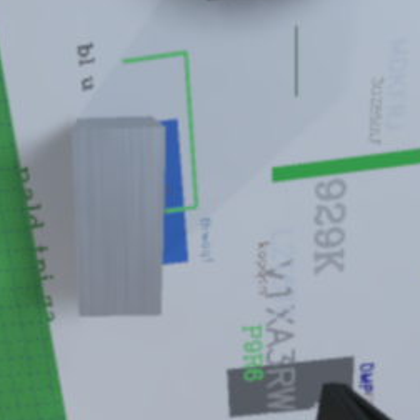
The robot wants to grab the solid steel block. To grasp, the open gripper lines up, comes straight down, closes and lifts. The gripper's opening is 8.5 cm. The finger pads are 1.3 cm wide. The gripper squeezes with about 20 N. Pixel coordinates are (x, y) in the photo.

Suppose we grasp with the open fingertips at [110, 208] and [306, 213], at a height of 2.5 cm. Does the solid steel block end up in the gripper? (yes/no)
no
